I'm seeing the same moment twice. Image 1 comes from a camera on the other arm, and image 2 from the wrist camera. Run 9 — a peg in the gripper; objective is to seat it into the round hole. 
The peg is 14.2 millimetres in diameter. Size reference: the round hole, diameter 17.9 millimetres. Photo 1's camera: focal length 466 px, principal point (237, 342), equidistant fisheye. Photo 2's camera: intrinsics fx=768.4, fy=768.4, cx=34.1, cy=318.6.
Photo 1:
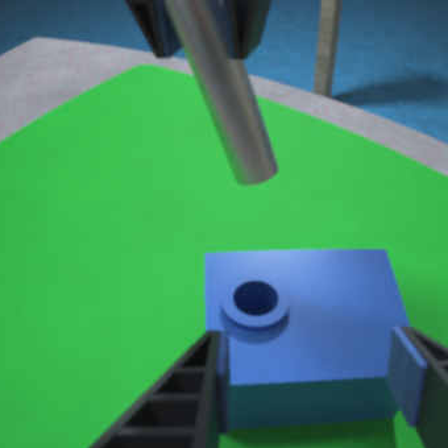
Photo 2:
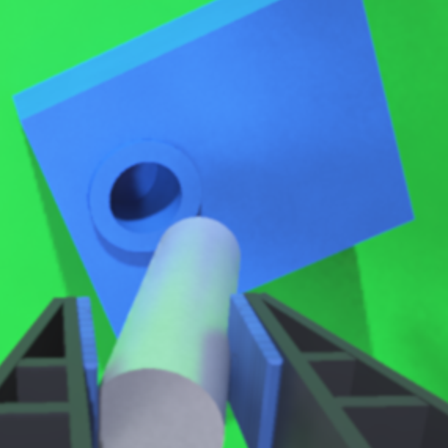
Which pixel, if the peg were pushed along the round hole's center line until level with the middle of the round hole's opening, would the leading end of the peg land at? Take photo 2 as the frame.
(135, 179)

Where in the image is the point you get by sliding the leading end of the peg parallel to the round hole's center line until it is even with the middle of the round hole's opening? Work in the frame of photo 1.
(253, 287)

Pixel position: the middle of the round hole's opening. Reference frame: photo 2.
(145, 198)

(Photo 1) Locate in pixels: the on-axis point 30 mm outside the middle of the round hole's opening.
(257, 243)

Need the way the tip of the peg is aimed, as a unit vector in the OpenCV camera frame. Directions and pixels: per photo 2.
[0.27, -0.37, 0.89]

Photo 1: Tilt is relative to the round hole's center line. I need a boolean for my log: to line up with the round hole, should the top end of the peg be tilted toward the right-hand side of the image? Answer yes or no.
yes

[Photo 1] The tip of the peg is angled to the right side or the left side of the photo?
It is angled to the right side.

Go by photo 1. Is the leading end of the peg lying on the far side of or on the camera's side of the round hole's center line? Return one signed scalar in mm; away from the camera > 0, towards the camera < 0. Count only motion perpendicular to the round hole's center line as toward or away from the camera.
5.2

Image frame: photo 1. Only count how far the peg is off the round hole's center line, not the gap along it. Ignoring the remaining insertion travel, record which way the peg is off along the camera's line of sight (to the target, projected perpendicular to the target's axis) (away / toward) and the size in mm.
Away, 5.2 mm

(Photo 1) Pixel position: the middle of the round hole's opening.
(255, 297)

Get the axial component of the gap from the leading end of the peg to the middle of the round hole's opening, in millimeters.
56.0

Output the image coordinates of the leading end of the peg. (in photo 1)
(256, 173)

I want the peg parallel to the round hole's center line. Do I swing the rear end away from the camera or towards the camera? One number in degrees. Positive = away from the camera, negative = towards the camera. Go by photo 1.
-7

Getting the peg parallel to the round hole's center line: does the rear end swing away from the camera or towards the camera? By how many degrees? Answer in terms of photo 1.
7° towards

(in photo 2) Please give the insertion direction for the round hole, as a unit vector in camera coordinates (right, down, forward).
[-0.07, -0.40, 0.91]

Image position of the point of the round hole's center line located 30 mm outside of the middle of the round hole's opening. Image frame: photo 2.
(175, 236)

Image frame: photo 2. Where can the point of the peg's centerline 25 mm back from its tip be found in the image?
(184, 310)

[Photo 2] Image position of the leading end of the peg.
(197, 257)

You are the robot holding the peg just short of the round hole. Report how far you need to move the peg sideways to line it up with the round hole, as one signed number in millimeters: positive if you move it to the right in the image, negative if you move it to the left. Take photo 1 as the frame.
+1.0 mm

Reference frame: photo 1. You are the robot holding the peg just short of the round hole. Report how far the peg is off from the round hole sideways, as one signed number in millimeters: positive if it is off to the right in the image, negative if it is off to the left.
-1.0 mm

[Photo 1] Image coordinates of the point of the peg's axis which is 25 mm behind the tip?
(231, 101)
